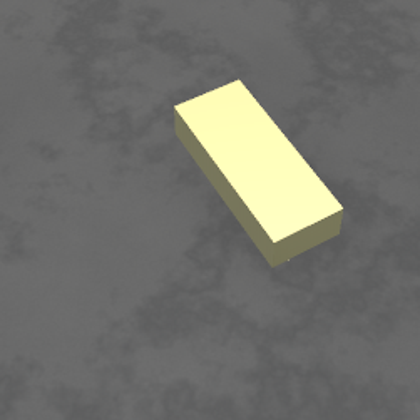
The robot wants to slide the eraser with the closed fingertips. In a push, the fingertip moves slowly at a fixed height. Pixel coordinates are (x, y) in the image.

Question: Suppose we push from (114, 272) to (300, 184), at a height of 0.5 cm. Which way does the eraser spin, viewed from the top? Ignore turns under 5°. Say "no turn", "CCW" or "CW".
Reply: CCW
